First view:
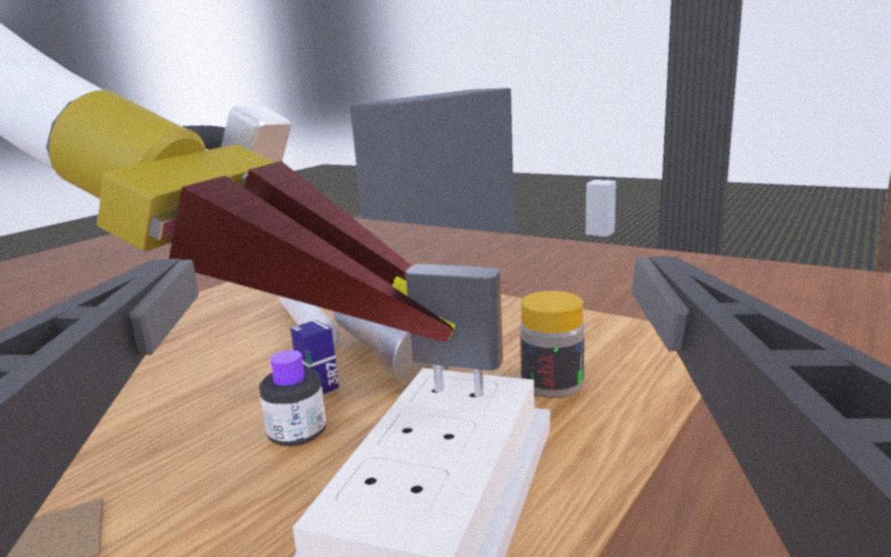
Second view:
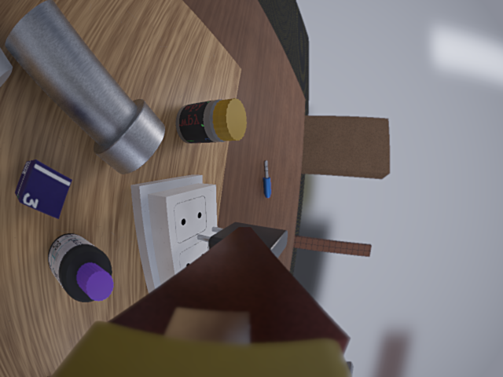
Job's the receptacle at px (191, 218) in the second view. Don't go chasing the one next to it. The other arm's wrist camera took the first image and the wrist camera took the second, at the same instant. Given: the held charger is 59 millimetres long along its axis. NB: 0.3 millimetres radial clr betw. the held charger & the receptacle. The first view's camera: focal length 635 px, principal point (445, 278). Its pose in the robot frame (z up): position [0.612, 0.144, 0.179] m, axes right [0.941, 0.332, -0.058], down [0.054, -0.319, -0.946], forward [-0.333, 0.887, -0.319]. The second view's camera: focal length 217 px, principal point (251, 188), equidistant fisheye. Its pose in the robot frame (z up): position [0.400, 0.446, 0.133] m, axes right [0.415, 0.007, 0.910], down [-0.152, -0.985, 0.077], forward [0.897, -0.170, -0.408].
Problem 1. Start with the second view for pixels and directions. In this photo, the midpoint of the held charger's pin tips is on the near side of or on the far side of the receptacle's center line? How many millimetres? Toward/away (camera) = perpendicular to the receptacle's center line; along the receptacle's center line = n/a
Far side, 11.1 mm

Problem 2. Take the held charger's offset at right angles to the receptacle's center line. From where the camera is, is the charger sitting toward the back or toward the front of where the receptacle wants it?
back
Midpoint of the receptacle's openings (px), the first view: (454, 392)
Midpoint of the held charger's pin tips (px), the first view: (459, 392)
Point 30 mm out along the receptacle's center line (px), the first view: (451, 335)
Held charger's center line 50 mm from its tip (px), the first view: (453, 289)
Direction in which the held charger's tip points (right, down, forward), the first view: [0.06, 0.94, 0.33]
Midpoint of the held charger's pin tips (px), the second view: (205, 232)
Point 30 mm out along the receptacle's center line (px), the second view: (226, 225)
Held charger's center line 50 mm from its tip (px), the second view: (267, 245)
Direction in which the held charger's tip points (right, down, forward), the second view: [-0.91, -0.09, 0.40]
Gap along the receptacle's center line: 7.4 mm
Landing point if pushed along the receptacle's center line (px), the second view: (198, 231)
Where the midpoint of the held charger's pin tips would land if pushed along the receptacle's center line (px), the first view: (460, 407)
